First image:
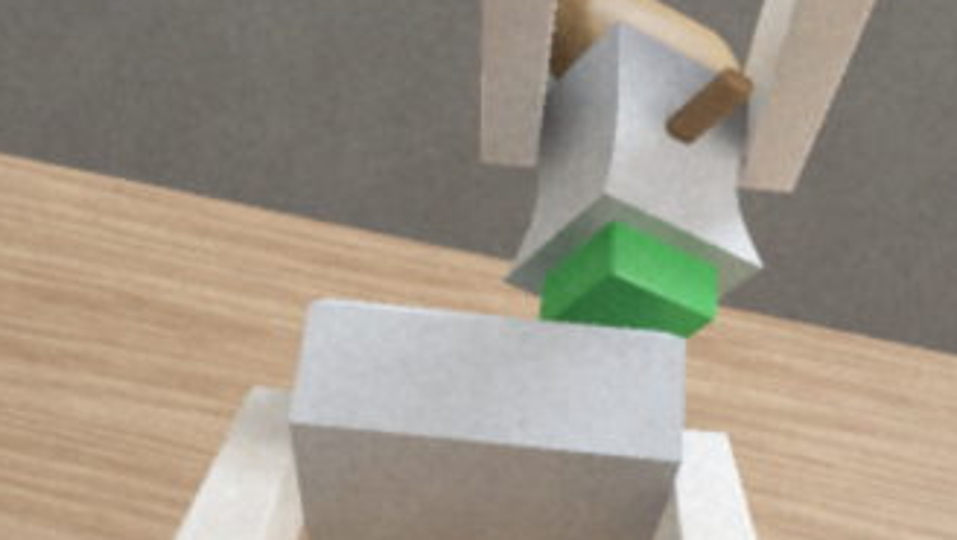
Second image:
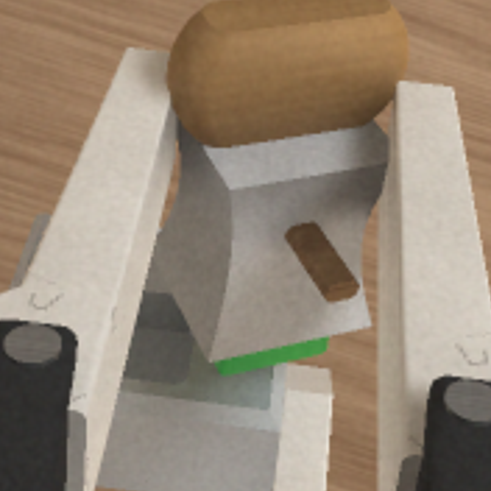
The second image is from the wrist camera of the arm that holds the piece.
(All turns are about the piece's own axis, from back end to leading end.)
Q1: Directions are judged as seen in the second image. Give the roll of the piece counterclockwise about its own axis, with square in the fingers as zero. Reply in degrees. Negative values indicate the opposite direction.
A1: 28
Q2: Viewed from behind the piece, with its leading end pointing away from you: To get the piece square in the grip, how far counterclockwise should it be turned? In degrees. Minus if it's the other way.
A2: -28
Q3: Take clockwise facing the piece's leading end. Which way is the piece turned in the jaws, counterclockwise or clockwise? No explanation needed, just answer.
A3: Clockwise
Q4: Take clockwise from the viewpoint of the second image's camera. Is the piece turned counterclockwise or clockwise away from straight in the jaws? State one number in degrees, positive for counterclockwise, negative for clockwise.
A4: 28
